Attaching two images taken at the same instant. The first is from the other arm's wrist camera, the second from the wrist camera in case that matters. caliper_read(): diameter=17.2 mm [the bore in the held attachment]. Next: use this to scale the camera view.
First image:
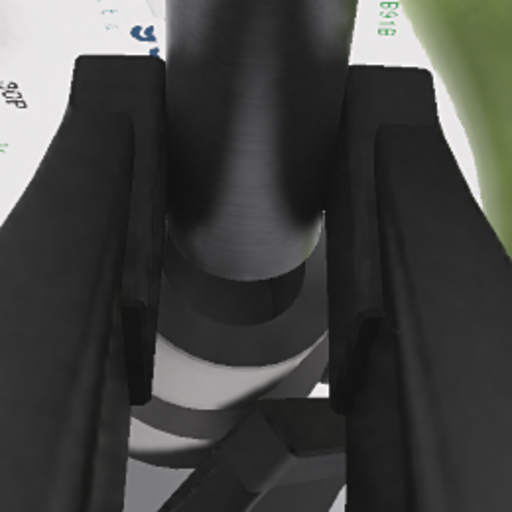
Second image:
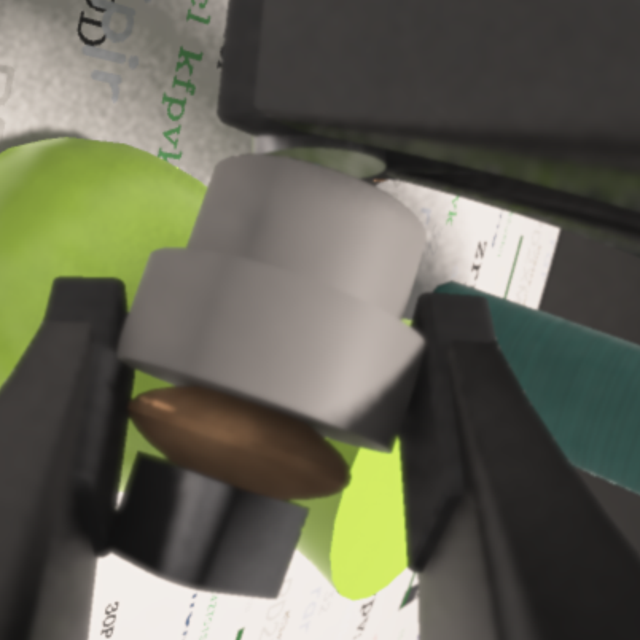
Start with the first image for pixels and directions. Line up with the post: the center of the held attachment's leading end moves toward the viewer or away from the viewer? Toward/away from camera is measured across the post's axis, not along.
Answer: Away
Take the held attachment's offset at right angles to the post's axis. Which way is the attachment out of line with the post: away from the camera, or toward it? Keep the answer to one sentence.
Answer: It is out of line toward the camera.
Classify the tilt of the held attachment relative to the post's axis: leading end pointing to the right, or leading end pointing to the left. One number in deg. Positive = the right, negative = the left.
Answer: 14.7
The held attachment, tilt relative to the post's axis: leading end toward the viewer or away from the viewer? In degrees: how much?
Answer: Toward, 9.6°
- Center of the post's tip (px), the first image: (243, 218)
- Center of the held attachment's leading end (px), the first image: (233, 255)
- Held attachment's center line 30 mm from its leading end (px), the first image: (169, 353)
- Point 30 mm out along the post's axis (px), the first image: (229, 367)
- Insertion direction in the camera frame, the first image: [-0.03, -0.65, -0.76]
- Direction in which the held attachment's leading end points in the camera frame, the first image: [0.20, -0.47, -0.86]
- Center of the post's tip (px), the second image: (318, 165)
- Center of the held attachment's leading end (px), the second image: (320, 204)
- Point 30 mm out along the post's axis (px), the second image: (309, 403)
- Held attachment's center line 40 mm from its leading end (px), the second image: (214, 514)
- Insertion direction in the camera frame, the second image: [0.04, -1.00, -0.08]
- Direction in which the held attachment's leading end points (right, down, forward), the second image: [0.33, -0.94, 0.00]
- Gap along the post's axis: 5.3 mm
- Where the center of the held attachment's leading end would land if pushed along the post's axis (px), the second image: (320, 163)
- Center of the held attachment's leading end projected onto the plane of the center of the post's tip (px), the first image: (235, 224)
